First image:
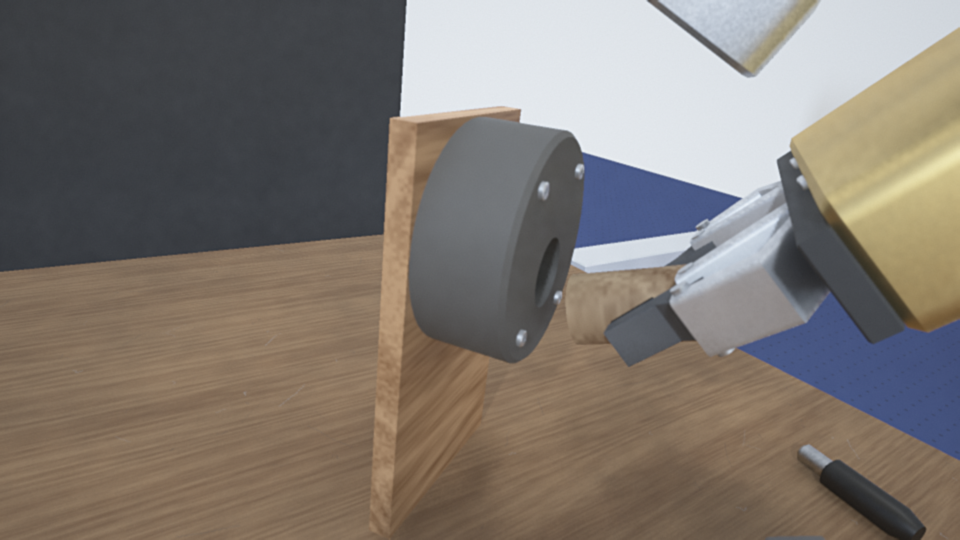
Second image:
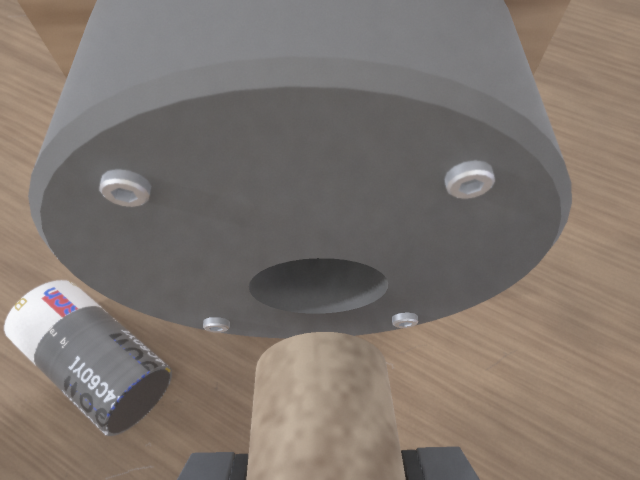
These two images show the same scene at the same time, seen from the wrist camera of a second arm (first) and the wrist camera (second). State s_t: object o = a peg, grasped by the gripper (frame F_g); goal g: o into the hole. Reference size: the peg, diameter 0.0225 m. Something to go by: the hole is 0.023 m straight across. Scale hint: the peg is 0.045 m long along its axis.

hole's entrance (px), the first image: (547,272)
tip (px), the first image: (576,309)
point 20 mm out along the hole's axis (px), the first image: (609,288)
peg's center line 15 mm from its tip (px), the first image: (624,306)
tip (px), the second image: (321,371)
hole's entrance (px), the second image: (318,289)
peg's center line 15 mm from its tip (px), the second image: (325,461)
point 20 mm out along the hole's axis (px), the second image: (321,418)
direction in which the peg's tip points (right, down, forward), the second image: [-0.03, -0.66, 0.75]
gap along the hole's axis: 11.2 mm
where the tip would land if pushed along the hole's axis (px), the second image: (320,310)
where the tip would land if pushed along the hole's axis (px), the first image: (543,300)
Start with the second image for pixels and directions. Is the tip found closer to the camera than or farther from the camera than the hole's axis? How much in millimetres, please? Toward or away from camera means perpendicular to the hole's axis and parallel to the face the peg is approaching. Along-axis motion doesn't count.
farther, 9.7 mm
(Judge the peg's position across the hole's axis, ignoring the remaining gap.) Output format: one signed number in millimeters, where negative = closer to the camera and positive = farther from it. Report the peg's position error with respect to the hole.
9.7
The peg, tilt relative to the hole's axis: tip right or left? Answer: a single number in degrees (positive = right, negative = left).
-1
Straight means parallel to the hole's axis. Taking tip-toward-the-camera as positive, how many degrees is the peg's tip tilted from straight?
-19 degrees
